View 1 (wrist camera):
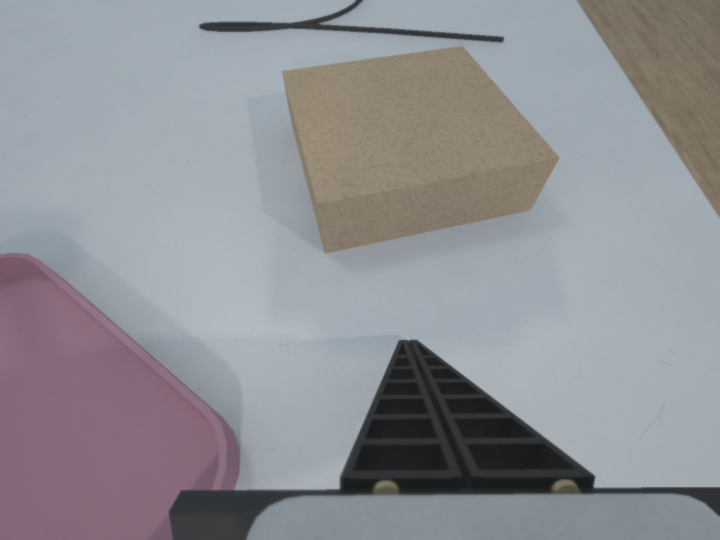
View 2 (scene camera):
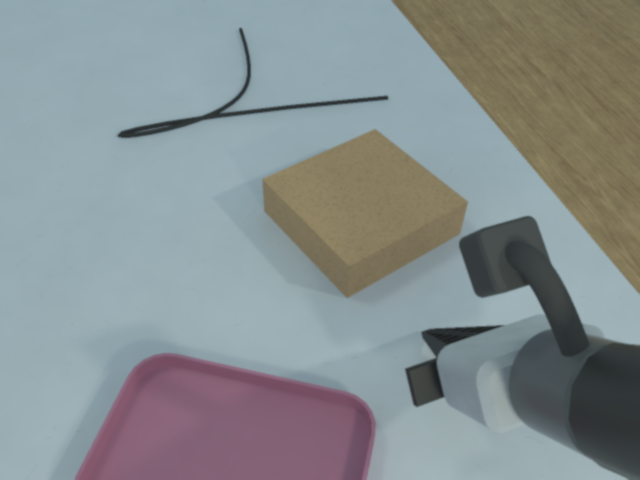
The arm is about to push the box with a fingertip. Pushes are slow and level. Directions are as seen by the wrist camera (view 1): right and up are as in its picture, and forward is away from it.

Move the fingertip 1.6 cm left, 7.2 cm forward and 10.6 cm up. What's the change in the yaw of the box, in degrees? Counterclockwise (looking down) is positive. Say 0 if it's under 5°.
-20

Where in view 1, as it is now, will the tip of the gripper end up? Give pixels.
[369, 162]

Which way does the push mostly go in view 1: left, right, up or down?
up

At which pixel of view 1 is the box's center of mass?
[401, 137]

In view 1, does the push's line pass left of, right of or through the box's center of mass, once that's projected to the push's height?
Left of it

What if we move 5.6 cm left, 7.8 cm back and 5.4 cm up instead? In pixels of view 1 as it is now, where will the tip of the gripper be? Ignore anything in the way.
[224, 192]
